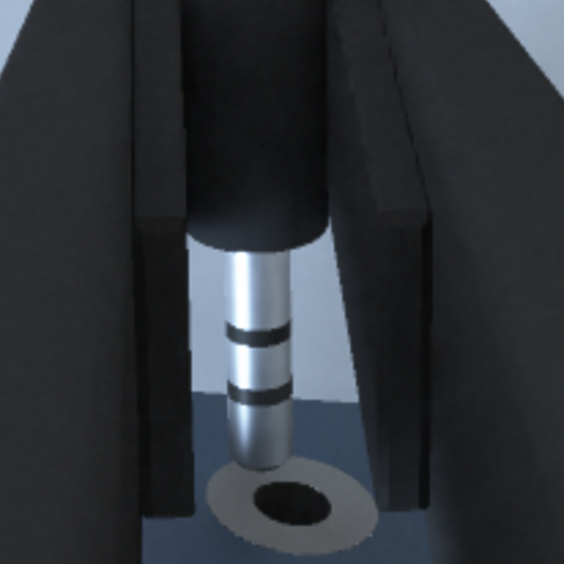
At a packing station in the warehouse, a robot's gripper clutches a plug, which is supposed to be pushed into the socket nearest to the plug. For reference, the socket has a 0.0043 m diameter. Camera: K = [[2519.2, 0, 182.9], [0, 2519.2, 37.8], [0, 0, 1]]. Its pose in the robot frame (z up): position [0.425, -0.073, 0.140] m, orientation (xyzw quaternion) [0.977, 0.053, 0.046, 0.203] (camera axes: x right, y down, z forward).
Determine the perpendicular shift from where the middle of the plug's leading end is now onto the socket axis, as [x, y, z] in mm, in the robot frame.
[1.7, 0.0, 1.9]
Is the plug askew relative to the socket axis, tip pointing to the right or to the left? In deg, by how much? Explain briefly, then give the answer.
Tip at (260, 460)
20 mm back along its center line: (254, 118)
If it were straight, that would be at (313, 131)
The difference has a component of 60.2 px to the left
At about 19.39 px/mm, that's 60.2 / 19.39 = 3.1 mm
Its rear end leans asin(3.1 / 20) = 9° that way, so its tip points to the right
Answer: 9° right
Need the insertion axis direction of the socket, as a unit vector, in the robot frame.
[0.00, -1.00, 0.00]
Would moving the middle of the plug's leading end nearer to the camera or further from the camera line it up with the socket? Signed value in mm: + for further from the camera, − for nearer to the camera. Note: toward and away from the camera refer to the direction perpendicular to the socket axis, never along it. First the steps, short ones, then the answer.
Tip at (260, 460), socket at (292, 503)
Gap along the axis ≈ 1.3 mm
Pushed straight in, it lands at (257, 481)
Its miss has a component of 15.9 px further from the camera
Scale that way ≈ 10.13 px/mm
Offset = 15.9 / 10.13 = 1.6 mm
Answer: -1.6
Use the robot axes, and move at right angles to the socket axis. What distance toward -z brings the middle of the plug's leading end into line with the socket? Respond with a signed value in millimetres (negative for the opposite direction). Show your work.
Move to the right ≈ 2.0 mm, along [0.98, 0.00, 0.19]
Move further from the camera ≈ -1.6 mm, along [0.19, 0.00, -0.98]
z: 2.0 × 0.19 + -1.6 × -0.98 = 1.9 mm
Answer: -1.9
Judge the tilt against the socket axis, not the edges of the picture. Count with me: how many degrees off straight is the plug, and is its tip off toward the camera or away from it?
3 degrees, toward the camera.
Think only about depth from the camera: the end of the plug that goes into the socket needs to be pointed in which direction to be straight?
Away from the camera
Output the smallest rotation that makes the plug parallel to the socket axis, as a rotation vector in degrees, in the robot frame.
[5, 0, -8]
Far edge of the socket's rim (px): (295, 482)
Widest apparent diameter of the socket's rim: 79 px
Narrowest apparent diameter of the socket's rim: 44 px
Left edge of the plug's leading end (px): (238, 460)
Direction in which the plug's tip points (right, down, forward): [0.03, 0.94, 0.33]
